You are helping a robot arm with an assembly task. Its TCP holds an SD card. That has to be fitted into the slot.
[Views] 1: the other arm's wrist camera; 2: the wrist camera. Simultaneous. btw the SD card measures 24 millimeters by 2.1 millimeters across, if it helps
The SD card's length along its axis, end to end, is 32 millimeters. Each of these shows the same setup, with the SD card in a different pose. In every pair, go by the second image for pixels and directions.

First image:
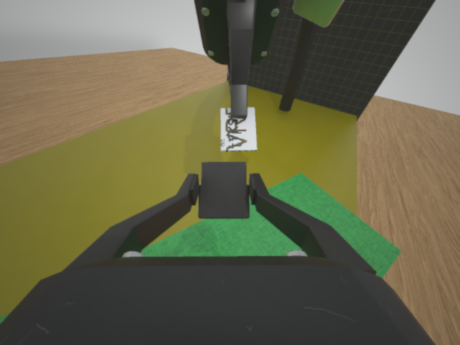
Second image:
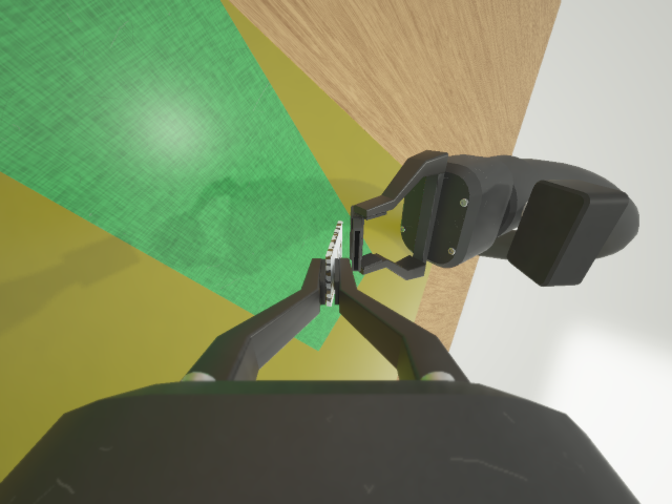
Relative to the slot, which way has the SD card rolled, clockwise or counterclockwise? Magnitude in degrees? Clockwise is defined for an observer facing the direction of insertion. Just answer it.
clockwise, 1°

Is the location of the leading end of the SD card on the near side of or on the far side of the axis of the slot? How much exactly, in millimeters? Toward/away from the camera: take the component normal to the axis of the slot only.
near side, 10 mm

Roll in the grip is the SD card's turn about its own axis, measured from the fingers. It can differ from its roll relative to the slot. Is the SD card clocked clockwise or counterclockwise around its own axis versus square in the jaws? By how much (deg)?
clockwise, 1°
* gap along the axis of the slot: 10 mm

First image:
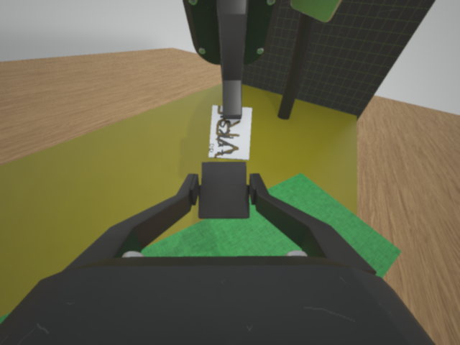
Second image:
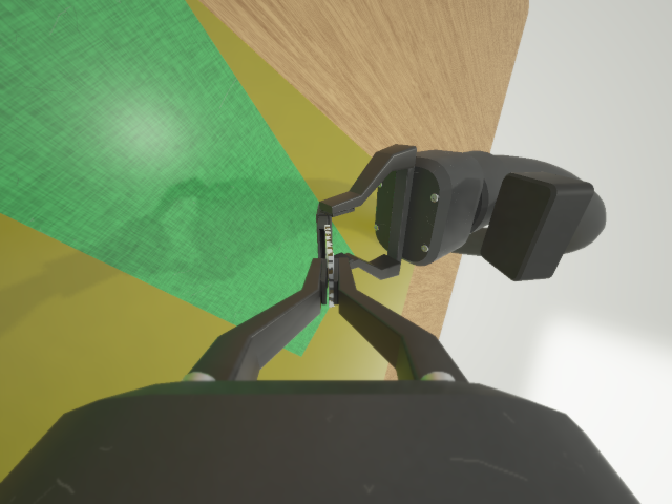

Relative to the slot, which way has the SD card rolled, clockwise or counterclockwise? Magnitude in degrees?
0°

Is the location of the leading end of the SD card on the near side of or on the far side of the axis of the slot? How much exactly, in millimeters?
near side, 3 mm

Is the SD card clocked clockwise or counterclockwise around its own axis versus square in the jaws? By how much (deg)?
0°
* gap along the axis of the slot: 2 mm

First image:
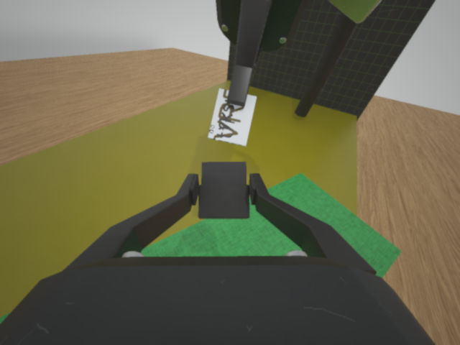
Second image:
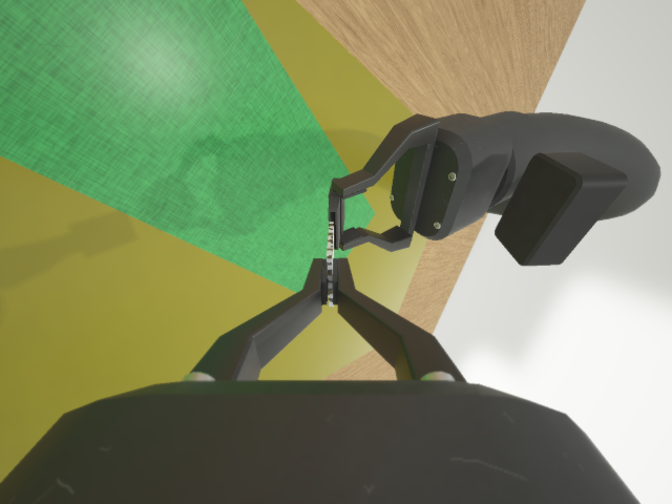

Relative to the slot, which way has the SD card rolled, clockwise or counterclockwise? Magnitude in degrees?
0°

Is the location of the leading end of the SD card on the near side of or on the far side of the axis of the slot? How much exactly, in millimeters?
near side, 2 mm

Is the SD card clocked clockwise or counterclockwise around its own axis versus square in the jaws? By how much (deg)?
0°
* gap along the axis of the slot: 13 mm

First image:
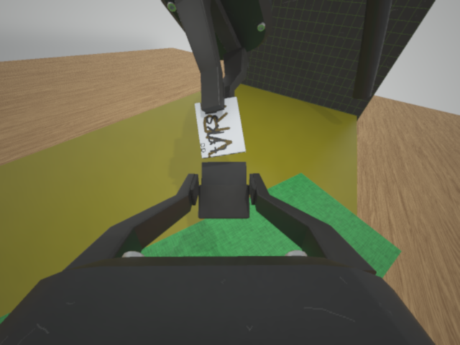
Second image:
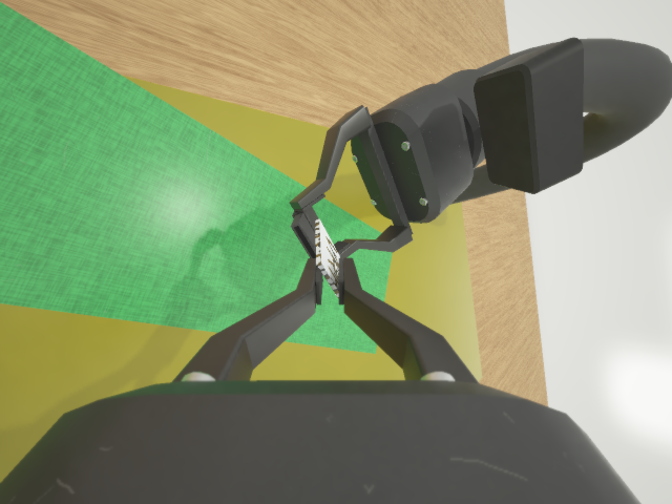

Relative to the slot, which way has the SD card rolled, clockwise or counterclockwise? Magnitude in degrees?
clockwise, 2°

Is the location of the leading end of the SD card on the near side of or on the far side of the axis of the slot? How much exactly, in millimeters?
near side, 7 mm

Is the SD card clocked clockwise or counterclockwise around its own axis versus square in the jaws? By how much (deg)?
counterclockwise, 23°
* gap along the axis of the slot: 2 mm

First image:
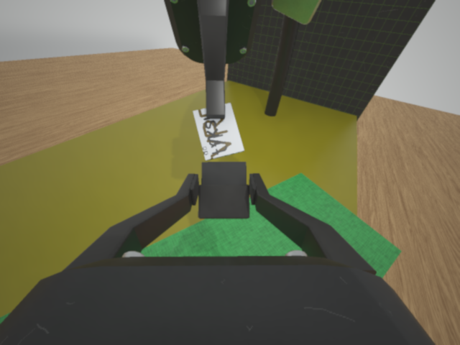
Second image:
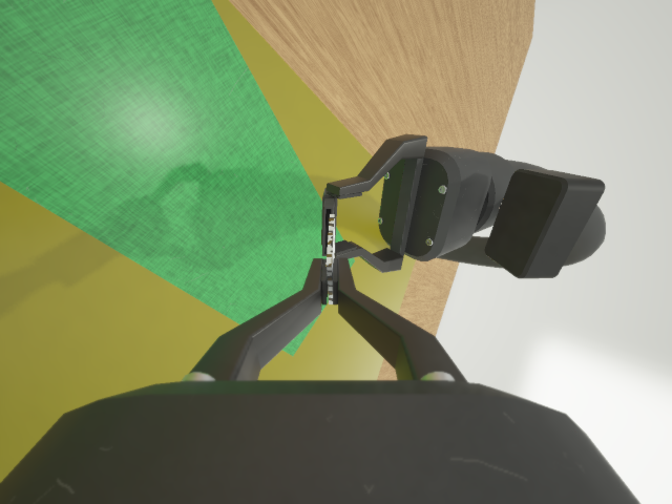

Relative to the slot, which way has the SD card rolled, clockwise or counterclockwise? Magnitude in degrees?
counterclockwise, 3°

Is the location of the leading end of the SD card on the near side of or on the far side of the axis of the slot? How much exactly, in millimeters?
near side, 1 mm

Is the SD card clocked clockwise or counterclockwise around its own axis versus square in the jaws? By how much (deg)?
0°
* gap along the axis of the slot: 4 mm

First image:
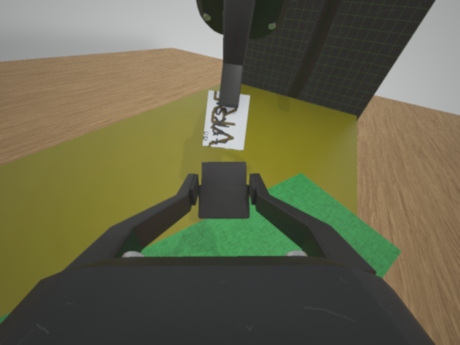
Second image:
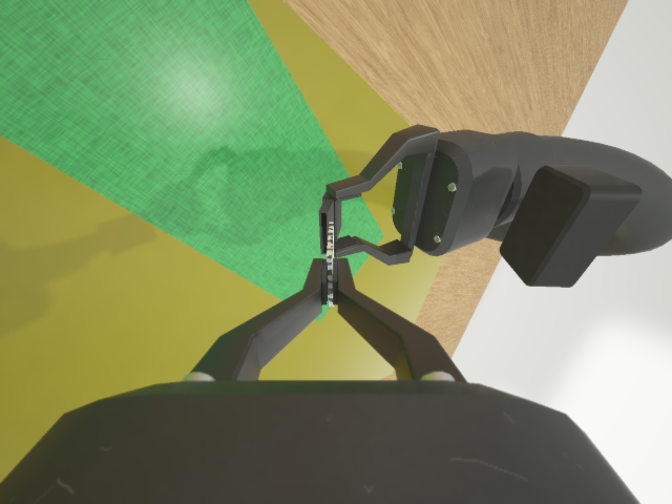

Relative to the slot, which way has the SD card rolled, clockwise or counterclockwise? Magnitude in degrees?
counterclockwise, 1°

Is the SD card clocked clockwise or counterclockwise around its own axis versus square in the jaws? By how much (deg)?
0°
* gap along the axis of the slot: 8 mm
